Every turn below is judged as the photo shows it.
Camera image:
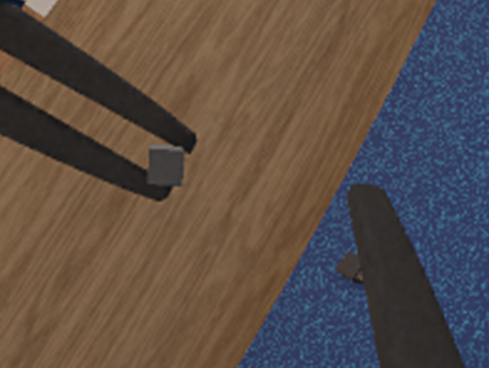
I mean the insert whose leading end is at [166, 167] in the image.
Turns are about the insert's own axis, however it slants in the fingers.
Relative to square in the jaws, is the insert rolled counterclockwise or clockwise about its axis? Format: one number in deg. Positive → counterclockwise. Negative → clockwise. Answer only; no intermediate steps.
23
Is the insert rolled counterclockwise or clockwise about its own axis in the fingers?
counterclockwise
